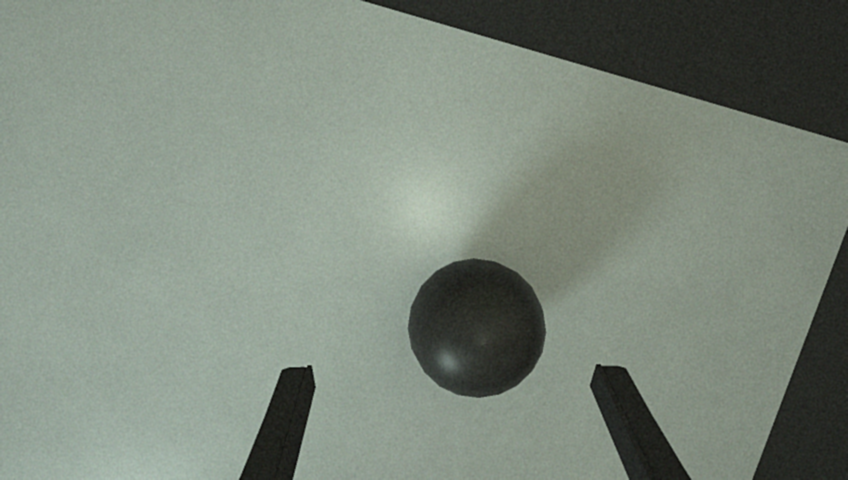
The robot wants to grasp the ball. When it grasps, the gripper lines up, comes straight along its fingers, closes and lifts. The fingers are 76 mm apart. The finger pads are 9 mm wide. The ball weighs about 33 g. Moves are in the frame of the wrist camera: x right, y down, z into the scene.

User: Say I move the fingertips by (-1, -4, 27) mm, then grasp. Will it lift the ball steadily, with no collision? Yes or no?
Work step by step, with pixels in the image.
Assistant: Open fingertips: (332, 338) and (558, 337)
Their height above the table: 30 mm
Way in: clear.
The fingers overlap it by 17 mm from their tips.
Width at the pads: 44 mm
Once gripped, the pads press on it about 20° from head-on.
Weight: about 33 g
Center of mass: (475, 326)
The pads can hold that.
Answer: Yes

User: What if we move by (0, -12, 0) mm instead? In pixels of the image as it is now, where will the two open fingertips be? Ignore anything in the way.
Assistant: (315, 333) and (593, 332)

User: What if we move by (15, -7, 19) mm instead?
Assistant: (378, 335) and (617, 334)

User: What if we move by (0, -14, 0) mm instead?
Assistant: (314, 322) and (592, 322)
